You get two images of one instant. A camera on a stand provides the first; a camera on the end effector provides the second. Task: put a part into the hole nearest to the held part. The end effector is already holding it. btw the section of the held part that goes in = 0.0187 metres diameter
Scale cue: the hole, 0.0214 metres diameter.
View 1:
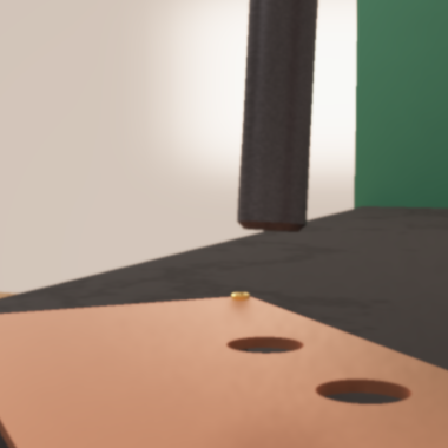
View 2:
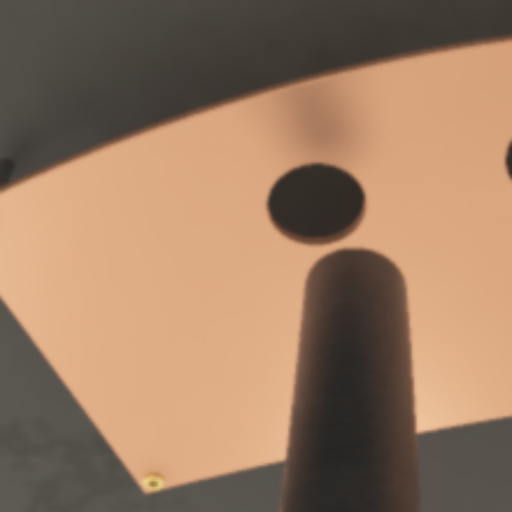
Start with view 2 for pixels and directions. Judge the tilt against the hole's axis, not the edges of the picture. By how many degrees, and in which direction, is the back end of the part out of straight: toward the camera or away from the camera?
5°, toward the camera
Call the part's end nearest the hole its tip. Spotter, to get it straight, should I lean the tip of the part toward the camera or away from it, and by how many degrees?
Toward the camera, 5°
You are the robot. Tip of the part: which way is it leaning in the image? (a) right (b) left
a
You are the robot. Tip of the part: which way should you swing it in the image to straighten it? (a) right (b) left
b
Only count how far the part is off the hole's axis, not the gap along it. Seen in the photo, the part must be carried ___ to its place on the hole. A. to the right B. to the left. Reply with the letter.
B
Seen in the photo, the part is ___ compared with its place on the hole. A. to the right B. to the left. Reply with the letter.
A
